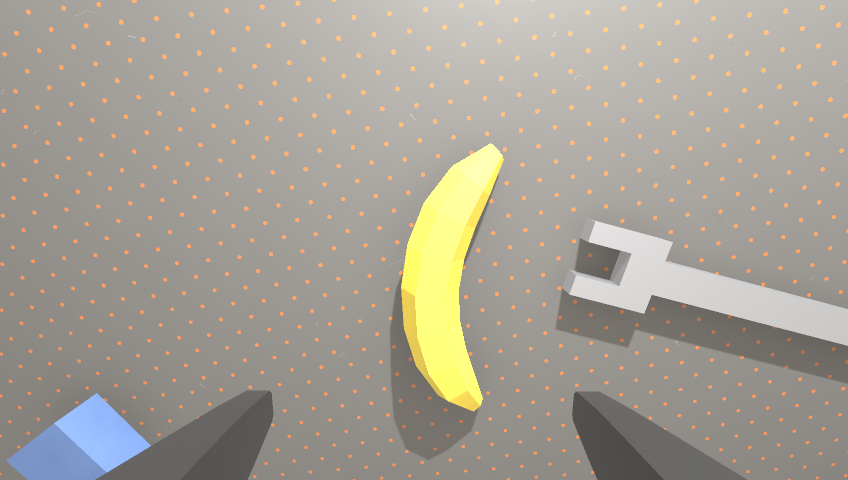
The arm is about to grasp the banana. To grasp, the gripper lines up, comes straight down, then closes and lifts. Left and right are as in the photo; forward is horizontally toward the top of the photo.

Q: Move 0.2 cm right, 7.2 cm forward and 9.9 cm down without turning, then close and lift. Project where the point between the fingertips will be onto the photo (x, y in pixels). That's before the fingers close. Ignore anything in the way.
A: (427, 161)

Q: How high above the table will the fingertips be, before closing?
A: 1.8 cm

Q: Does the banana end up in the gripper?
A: No

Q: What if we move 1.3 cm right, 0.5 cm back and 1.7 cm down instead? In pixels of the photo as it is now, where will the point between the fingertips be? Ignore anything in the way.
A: (459, 386)

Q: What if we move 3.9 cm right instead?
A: (552, 403)
